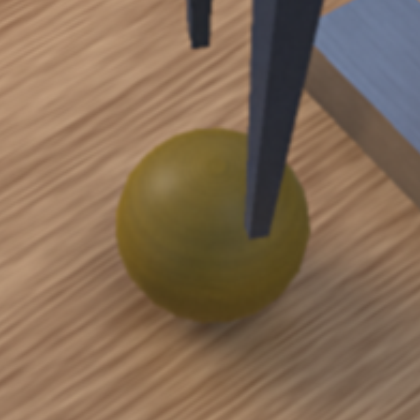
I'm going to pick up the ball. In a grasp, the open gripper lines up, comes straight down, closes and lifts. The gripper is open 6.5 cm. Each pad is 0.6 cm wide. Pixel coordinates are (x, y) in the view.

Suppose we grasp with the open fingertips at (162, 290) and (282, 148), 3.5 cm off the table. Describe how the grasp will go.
It's held firmly, and lifts cleanly.
